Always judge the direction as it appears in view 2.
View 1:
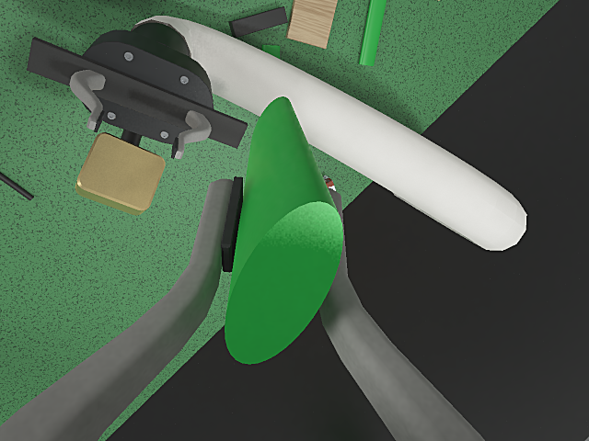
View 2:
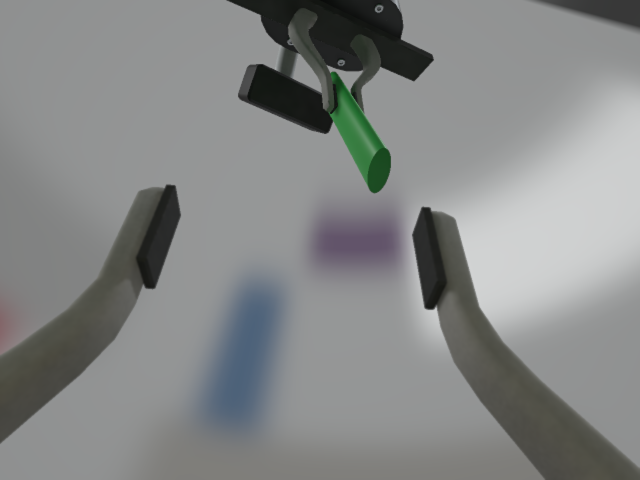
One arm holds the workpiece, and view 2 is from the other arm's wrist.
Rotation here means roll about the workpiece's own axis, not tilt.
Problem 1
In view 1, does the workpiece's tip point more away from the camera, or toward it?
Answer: away
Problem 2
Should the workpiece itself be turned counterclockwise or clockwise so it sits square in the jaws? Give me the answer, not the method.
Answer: clockwise
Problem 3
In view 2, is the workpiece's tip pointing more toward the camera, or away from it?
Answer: toward
